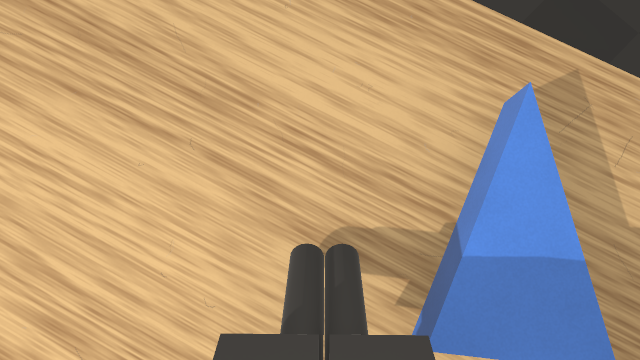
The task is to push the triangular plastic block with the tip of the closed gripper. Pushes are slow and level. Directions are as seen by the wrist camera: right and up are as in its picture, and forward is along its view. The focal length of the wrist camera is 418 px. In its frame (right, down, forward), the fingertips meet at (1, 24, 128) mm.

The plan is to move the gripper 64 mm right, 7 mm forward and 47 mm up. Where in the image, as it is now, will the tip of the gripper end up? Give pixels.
(523, 109)

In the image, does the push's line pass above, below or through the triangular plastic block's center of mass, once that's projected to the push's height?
Above it

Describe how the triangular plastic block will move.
It slides, and turns clockwise by about 20° (seen from above).

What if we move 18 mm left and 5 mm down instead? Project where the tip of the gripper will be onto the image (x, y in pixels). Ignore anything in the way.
(265, 275)

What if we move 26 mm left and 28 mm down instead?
(241, 348)
